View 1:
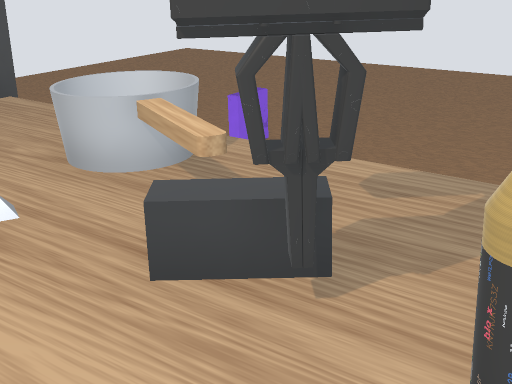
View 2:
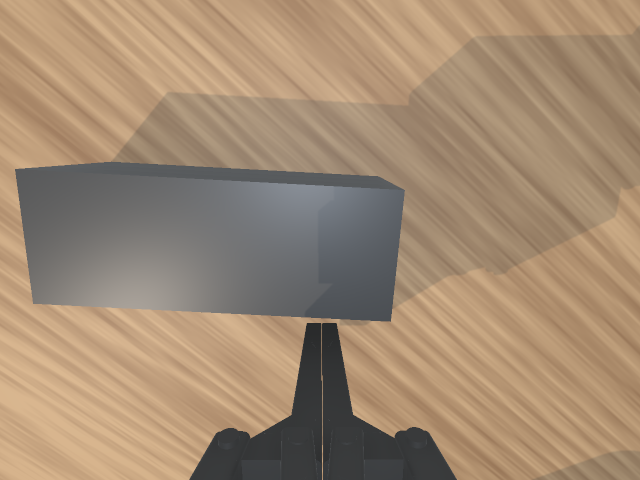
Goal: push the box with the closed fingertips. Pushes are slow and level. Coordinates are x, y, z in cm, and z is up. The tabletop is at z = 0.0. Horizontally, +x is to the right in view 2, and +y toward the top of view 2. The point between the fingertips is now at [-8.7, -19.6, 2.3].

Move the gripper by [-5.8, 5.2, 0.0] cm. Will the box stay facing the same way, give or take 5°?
No

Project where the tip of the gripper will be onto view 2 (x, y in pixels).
[151, 212]

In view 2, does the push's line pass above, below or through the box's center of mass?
Below it
